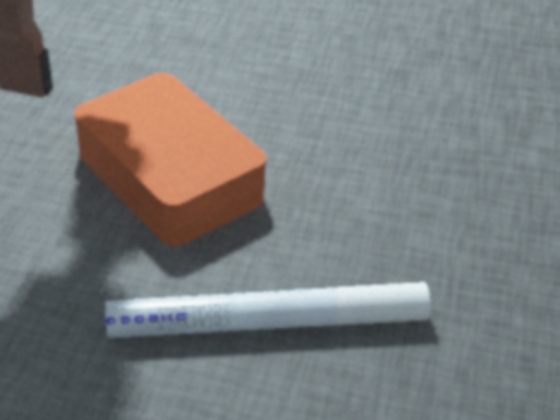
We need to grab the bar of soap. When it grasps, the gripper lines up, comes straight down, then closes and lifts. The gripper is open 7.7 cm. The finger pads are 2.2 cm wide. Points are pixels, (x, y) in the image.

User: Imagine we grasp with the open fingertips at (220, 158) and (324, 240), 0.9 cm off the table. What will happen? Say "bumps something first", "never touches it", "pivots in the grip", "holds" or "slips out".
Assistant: bumps something first
